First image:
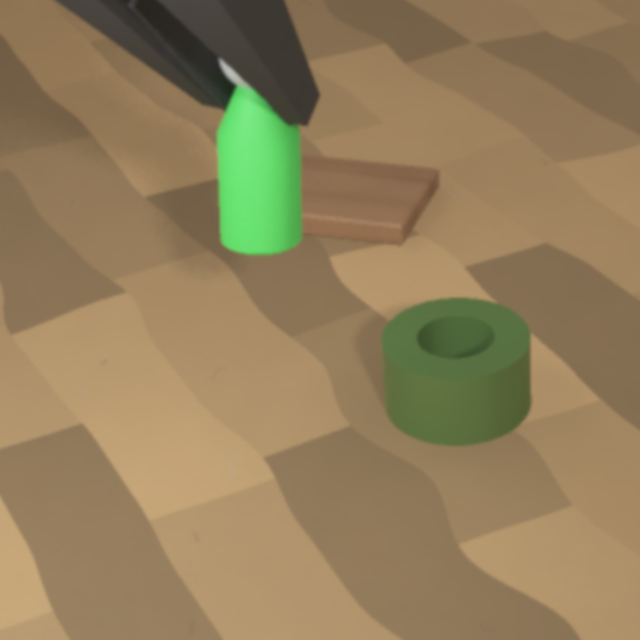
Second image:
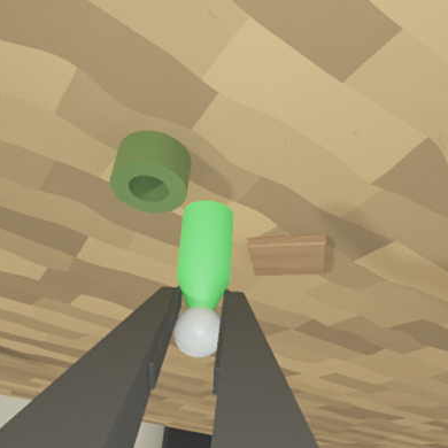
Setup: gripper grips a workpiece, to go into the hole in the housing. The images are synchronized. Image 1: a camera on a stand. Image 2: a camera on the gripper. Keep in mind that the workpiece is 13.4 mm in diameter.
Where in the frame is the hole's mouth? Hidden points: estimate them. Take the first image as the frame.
(455, 336)

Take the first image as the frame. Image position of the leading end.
(261, 240)

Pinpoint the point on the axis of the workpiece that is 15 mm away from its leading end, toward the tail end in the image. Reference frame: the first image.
(259, 155)

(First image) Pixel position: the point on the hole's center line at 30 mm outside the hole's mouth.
(450, 187)

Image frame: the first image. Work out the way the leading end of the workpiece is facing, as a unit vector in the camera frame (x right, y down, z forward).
[-0.01, 0.93, 0.37]

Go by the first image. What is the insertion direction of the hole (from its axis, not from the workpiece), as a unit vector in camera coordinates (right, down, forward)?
[0.04, 0.88, 0.48]

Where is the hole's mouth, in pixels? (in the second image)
(148, 189)

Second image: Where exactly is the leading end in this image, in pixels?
(208, 212)

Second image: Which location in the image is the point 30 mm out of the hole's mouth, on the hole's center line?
(133, 263)

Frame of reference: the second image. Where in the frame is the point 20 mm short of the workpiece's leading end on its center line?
(203, 283)

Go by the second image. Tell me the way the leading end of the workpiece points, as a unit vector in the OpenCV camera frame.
[0.06, -0.93, 0.37]

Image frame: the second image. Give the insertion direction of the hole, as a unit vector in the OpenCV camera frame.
[0.08, -0.87, 0.49]

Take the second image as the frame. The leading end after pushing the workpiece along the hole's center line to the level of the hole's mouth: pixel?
(216, 143)

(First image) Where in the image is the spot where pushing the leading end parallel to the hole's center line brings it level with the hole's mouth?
(274, 370)

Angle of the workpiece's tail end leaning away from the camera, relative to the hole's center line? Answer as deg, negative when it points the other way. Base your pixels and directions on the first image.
6.9

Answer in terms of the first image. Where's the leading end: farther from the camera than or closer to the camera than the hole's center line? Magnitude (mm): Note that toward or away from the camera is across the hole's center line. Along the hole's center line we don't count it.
6.8 mm closer

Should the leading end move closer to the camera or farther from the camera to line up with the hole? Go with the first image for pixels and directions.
Farther

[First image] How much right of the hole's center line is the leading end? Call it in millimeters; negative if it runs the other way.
-32.0

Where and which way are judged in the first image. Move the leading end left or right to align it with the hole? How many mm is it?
32.0 mm right

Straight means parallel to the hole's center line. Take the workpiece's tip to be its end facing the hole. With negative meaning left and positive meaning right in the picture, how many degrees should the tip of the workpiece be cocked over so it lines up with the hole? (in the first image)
3.2°

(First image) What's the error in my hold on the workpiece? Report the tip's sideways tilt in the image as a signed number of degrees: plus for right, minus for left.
-3.2°

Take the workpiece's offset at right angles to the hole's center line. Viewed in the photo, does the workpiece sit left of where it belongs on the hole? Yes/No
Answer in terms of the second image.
No

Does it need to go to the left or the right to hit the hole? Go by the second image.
left
